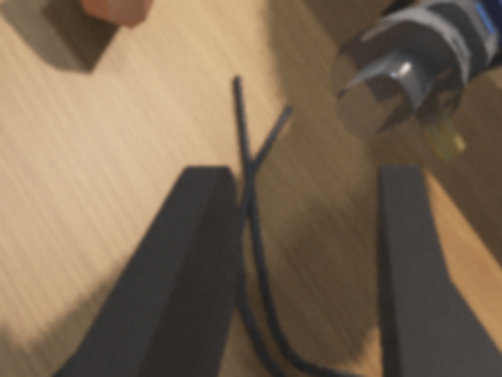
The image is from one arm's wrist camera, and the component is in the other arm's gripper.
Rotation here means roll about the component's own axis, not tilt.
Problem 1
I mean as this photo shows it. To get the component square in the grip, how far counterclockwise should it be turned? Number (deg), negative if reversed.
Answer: 13
